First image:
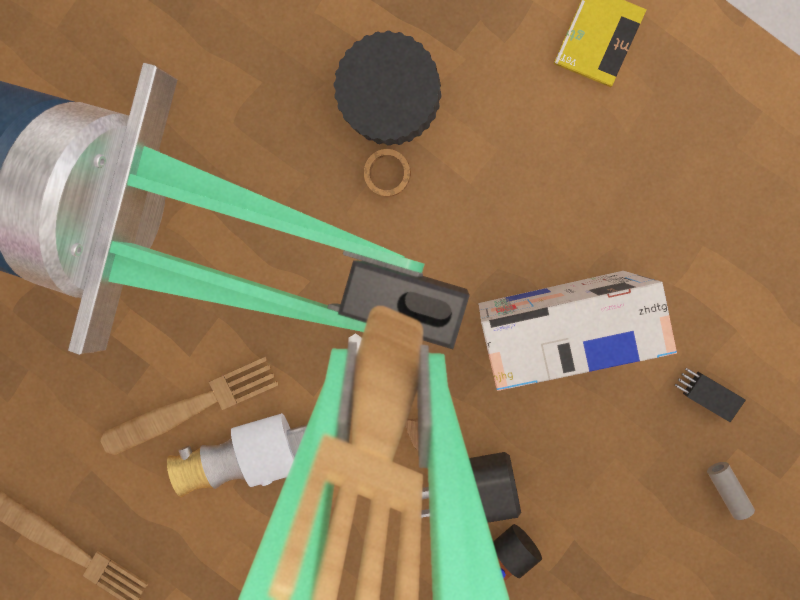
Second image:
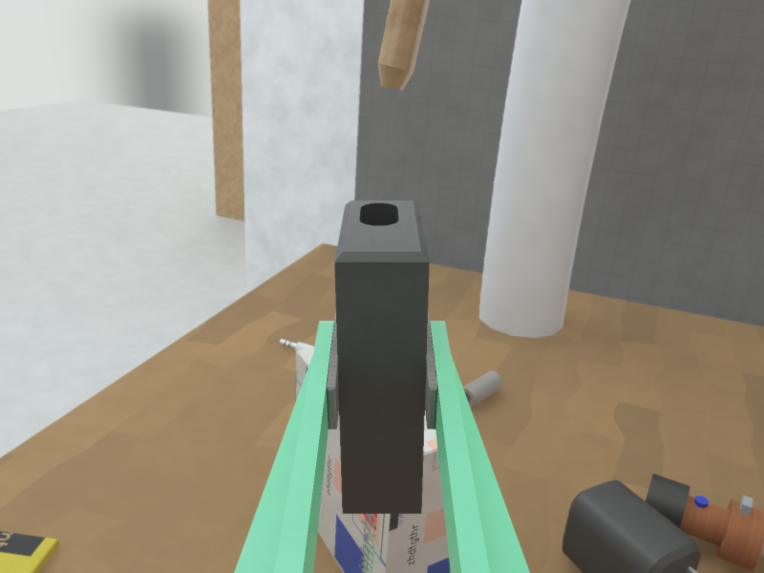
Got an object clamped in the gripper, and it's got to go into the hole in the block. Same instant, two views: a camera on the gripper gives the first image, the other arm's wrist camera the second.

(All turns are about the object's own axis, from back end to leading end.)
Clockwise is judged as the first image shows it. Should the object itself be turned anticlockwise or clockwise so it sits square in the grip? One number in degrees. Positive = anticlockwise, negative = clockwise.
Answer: +21

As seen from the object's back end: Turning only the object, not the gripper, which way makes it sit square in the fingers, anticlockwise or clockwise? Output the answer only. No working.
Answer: anticlockwise
